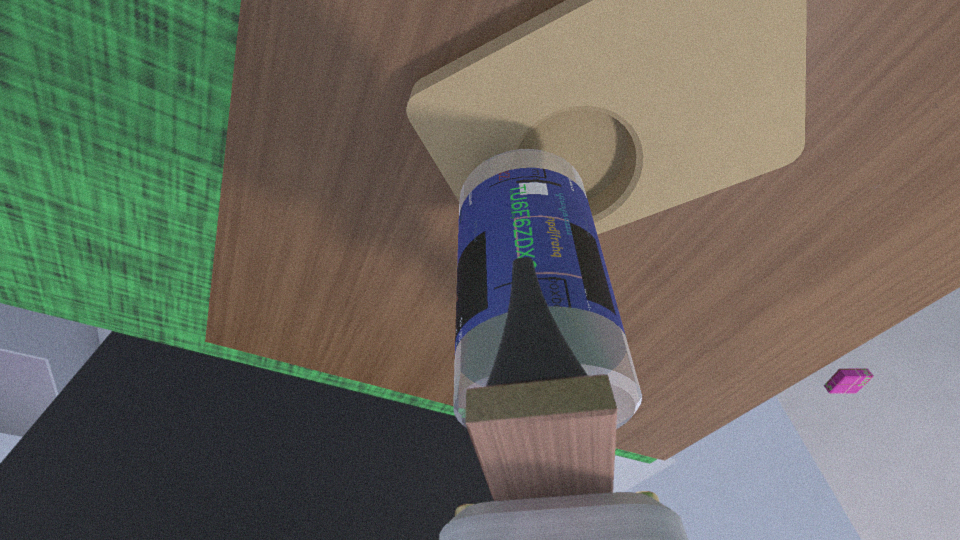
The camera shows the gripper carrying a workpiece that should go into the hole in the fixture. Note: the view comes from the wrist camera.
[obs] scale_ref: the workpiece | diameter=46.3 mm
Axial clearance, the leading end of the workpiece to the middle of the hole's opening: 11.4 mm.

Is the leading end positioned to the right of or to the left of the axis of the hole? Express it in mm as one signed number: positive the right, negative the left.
-21.5
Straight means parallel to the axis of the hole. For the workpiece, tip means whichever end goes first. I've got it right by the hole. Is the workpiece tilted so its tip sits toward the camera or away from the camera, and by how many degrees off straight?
Tip toward the camera, 7°
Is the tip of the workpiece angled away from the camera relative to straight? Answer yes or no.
no
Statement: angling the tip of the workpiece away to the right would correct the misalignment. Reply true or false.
false
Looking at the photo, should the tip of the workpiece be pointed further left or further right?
It should be pointed further left.
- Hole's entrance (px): x=573, y=173
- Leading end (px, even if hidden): x=521, y=199
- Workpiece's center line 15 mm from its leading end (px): x=524, y=226
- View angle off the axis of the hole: 31°
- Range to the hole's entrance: 17.4 cm
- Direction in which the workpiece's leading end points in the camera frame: [-0.01, -0.75, 0.66]
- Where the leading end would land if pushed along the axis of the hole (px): x=518, y=184
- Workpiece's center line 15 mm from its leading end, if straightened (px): x=524, y=222
